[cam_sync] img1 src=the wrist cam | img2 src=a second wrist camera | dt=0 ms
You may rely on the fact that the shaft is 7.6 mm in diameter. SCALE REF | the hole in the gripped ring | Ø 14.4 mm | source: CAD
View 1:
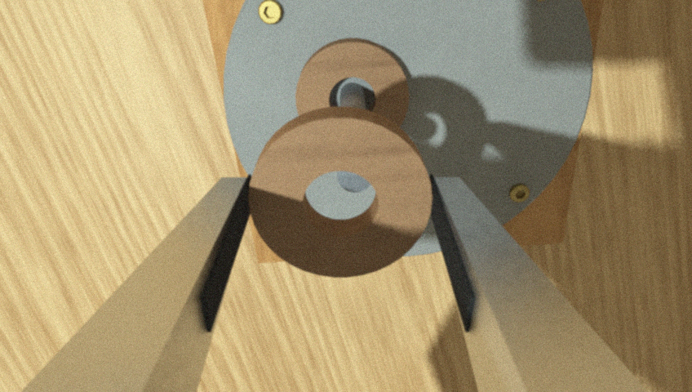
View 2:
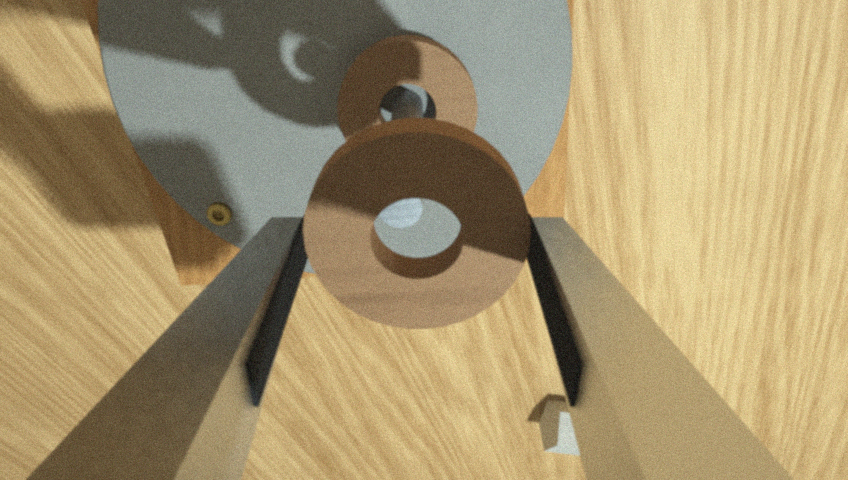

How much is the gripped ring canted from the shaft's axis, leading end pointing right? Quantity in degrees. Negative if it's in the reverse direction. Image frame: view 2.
0

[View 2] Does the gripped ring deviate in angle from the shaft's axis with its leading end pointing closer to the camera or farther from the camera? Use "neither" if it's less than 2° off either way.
neither

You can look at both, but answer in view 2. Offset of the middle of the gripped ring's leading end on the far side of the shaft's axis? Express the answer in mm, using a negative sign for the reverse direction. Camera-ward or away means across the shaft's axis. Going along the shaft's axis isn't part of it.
-0.5

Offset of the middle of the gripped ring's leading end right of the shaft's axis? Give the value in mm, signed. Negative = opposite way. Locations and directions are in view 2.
+3.0

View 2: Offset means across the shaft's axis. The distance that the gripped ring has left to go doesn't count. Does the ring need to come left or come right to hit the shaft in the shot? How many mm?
Left, 3.0 mm
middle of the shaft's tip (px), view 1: (355, 176)
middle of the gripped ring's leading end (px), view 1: (340, 189)
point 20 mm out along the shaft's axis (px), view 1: (357, 228)
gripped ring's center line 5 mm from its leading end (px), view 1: (340, 201)
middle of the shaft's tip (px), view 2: (400, 208)
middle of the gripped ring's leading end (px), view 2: (417, 220)
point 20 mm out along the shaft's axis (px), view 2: (395, 272)
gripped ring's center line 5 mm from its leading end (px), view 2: (417, 235)
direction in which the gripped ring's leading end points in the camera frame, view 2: [0.01, -0.51, 0.86]
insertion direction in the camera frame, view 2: [0.00, -0.50, 0.86]
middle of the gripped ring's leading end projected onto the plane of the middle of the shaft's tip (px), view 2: (417, 206)
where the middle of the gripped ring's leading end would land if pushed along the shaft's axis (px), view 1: (340, 178)

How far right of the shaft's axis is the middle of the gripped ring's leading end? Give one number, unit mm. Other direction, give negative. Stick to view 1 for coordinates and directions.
-3.0

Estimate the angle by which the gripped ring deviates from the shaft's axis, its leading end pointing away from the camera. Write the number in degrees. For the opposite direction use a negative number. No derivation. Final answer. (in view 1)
0
